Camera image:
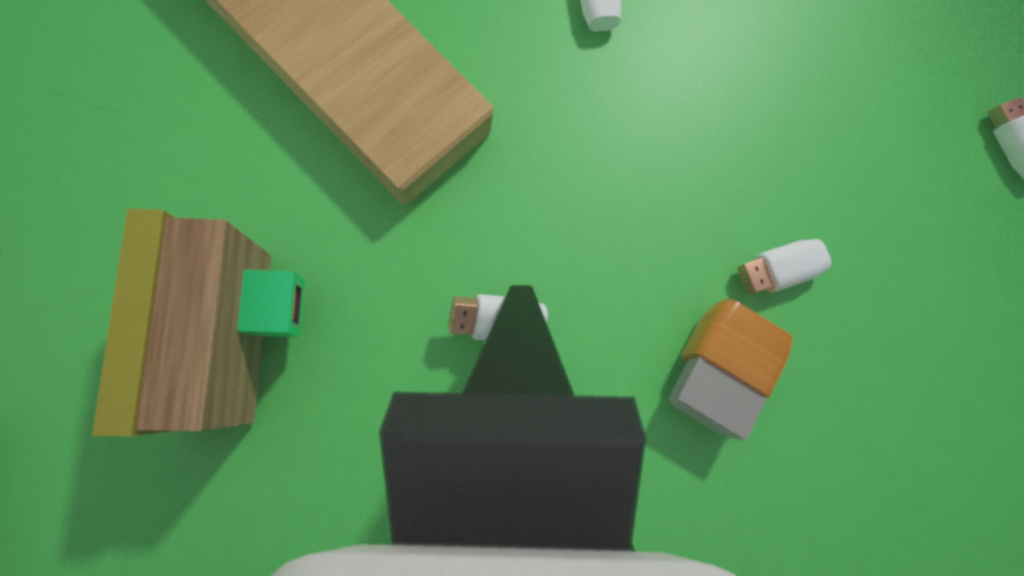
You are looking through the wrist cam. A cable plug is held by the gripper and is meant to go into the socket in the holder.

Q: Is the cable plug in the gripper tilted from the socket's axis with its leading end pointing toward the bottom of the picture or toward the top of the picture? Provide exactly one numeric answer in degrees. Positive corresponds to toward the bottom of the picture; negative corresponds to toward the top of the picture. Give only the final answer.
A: -2.9
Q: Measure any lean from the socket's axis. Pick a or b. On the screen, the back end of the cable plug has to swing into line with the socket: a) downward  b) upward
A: b
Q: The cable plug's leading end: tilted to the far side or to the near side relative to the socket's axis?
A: Near side
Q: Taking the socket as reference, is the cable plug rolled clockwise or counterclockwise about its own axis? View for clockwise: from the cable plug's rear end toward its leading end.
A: Counterclockwise
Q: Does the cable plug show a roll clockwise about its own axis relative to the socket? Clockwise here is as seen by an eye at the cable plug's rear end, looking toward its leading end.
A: No
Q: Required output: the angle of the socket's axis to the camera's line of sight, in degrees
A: 74.6°
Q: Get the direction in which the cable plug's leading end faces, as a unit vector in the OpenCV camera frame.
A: [-0.96, -0.10, -0.26]
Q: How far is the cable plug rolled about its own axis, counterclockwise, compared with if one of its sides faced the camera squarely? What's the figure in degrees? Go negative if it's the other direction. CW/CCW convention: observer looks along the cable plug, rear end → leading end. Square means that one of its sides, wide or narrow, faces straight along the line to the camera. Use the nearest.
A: 27.7
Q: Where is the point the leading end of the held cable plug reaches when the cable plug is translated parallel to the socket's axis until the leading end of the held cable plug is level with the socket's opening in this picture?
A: [300, 309]
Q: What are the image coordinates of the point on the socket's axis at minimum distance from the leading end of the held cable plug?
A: [451, 310]
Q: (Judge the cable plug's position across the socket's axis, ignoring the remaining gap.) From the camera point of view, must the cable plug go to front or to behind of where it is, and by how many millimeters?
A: To front, 4 mm
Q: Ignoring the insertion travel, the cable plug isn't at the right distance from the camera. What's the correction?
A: Bring it closer to the camera.
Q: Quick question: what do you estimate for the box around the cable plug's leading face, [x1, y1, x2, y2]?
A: [447, 295, 454, 333]
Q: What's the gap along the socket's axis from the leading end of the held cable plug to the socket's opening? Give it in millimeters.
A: 44 mm
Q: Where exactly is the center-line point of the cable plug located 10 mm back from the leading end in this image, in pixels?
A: [483, 317]
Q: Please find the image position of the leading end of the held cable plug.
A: [451, 314]
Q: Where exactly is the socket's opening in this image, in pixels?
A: [297, 305]
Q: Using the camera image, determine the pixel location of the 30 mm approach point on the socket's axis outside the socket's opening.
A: [402, 308]
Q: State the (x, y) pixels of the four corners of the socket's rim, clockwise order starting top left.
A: [295, 284], [301, 288], [298, 325], [292, 322]
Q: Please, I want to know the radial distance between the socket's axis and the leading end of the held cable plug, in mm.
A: 4 mm
